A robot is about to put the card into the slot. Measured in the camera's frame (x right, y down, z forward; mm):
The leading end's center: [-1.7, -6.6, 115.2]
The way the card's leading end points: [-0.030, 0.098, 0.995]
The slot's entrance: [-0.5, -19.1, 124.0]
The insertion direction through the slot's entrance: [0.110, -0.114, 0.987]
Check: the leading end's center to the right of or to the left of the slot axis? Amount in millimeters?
0.1 mm left
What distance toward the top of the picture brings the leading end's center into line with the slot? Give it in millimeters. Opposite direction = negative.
11.3
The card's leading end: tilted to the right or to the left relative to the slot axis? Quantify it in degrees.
7.9 degrees left
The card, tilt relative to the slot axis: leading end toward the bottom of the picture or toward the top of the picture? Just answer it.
down
